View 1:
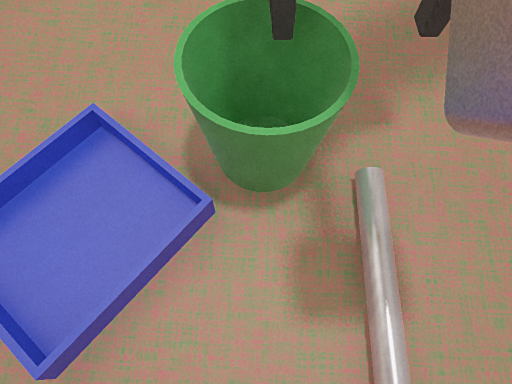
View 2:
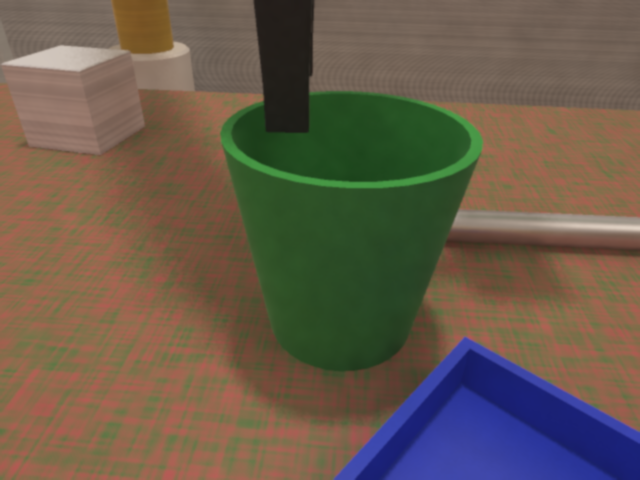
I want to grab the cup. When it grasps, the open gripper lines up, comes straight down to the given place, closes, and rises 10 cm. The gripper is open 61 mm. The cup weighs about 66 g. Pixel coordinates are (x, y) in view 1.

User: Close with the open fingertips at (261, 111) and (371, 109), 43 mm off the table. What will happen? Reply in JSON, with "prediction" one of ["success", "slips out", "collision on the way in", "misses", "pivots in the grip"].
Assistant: {"prediction": "success"}
